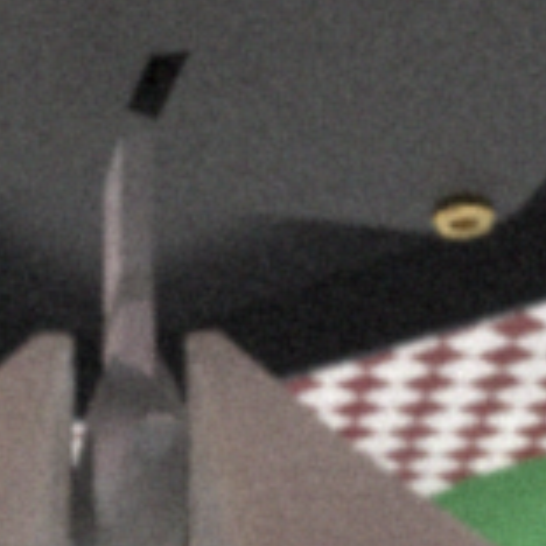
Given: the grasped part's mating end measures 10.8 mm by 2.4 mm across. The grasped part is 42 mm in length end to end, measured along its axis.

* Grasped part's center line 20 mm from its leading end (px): [127, 371]
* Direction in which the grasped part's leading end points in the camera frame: [-0.01, -0.93, 0.36]
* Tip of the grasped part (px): [126, 161]
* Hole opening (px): [155, 84]
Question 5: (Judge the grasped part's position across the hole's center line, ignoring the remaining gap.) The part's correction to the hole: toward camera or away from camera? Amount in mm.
Toward camera, 2.3 mm.
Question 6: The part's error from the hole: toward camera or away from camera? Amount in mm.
Away from camera, 2.3 mm.
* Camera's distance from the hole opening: 17.7 cm
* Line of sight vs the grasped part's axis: 60.6 degrees
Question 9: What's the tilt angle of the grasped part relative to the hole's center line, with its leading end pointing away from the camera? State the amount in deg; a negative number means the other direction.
0.0
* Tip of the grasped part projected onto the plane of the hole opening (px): [126, 98]
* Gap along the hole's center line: 6.3 mm
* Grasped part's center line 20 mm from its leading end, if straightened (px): [127, 371]
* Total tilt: 0.0 degrees
